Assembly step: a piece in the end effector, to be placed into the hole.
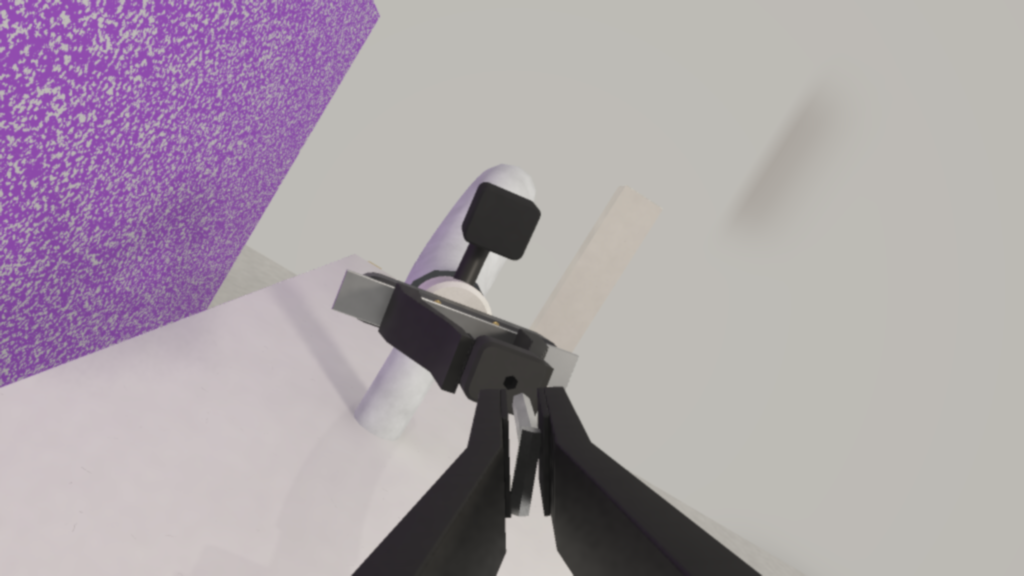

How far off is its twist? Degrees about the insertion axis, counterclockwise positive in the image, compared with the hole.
+12

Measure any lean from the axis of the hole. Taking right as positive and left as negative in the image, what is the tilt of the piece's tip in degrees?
11°

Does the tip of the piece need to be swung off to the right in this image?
No.

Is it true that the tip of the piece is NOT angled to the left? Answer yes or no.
yes

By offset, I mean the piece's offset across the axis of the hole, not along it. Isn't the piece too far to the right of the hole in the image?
No

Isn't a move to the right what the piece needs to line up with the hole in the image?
Yes

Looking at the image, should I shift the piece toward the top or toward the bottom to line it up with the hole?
Shift it toward the bottom of the image.

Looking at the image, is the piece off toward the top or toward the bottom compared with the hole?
It's off toward the top of the image.

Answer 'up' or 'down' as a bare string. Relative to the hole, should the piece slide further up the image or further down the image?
down

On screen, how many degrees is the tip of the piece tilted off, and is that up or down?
5°, down
